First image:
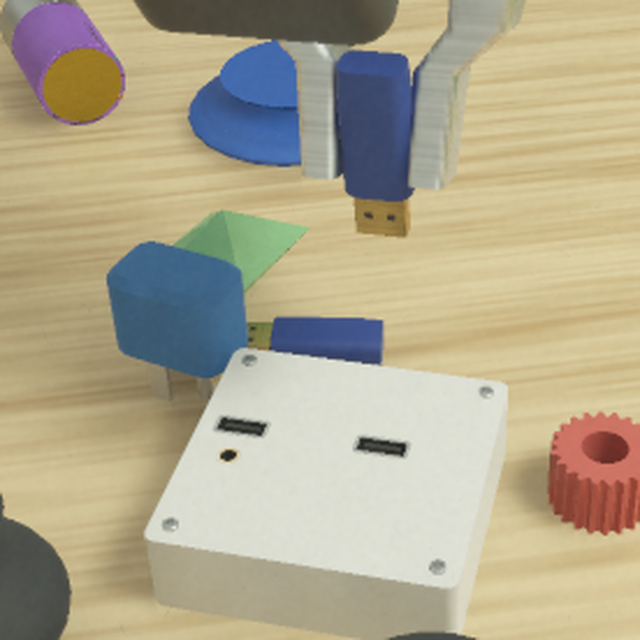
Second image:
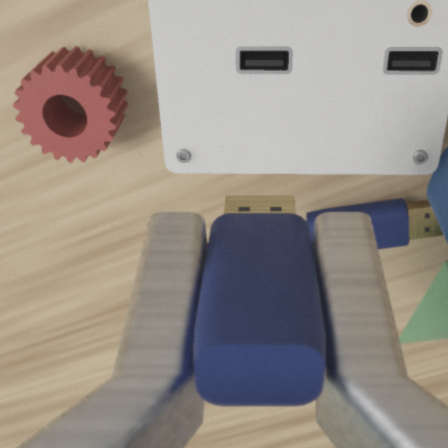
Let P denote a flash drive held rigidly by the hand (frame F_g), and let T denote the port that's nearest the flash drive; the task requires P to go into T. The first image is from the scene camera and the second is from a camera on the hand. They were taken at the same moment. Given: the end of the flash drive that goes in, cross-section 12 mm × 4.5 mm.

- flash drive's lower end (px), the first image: (383, 230)
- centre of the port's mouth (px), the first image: (381, 446)
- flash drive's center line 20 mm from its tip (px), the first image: (378, 159)
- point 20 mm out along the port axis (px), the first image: (380, 386)
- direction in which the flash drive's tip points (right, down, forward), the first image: [0.05, 0.75, 0.66]
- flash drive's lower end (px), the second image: (260, 206)
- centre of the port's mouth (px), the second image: (264, 60)
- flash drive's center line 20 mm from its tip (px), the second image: (259, 265)
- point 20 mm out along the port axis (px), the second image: (263, 87)
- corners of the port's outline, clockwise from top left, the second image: (239, 50), (289, 50), (288, 70), (239, 70)
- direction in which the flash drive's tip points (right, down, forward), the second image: [0.00, -0.54, 0.84]
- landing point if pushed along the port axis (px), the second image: (263, 89)
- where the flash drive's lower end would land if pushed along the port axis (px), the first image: (388, 428)

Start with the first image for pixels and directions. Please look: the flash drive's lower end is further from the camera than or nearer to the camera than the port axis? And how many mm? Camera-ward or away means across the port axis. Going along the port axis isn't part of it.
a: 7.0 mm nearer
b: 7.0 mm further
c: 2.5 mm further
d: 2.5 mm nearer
b

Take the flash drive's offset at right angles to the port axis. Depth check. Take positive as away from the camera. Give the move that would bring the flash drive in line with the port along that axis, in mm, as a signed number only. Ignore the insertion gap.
-7.0

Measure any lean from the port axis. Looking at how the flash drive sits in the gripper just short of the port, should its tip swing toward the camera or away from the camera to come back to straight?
Its tip should swing 4° toward the camera.

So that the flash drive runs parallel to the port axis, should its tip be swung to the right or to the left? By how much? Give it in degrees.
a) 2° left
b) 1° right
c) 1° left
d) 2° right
a

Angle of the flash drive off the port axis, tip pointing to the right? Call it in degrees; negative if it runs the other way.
2

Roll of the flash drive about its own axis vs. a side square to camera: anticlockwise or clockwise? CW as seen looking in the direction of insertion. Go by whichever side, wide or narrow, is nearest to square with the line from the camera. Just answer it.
clockwise

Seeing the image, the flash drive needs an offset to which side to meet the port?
The left
